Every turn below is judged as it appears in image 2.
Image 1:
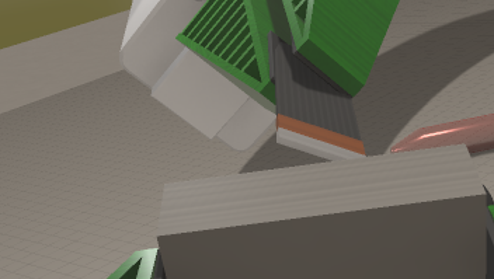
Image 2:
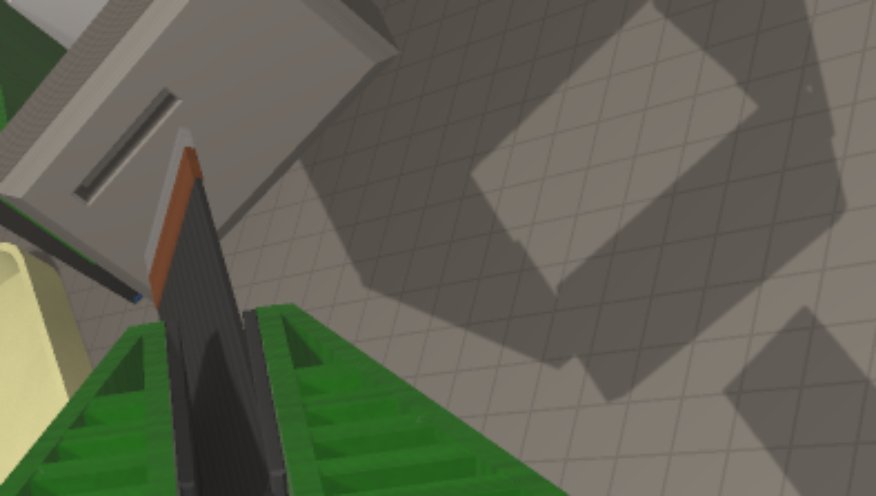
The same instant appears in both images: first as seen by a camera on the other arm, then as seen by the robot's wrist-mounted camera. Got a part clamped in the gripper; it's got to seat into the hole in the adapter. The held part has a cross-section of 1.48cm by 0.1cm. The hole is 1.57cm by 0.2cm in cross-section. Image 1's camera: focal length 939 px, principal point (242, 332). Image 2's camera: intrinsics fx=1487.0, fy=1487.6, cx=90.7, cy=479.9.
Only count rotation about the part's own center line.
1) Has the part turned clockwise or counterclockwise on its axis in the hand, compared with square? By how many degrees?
21° clockwise
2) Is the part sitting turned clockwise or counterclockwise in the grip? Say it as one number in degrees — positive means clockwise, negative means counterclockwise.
21
